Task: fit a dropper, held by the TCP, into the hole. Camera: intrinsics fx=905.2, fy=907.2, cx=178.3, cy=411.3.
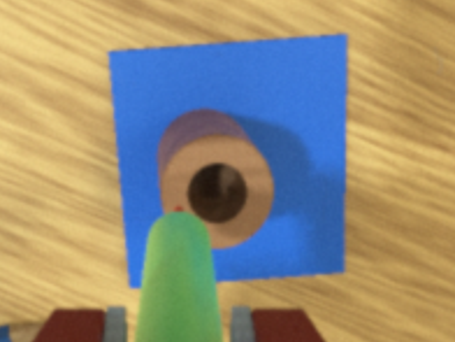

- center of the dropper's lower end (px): [178, 209]
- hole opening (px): [217, 193]
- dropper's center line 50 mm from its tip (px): [178, 284]
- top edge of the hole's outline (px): [217, 162]
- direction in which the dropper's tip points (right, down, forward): [0.00, -0.41, 0.91]
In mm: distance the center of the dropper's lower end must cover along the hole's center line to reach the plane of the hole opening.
Unclear from nearly end-on: roughly 5 to 24 mm. A side view would settle it.
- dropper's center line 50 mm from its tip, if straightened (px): [192, 288]
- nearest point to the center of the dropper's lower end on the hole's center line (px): [221, 205]
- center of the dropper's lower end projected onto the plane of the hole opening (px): [176, 197]
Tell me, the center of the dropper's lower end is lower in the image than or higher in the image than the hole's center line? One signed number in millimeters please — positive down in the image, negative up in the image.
1
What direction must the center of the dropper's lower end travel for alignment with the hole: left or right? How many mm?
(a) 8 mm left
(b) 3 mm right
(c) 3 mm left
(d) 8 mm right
d
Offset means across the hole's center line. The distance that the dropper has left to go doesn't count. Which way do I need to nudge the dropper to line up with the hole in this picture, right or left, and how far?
Right, 8 mm
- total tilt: 2.2 degrees
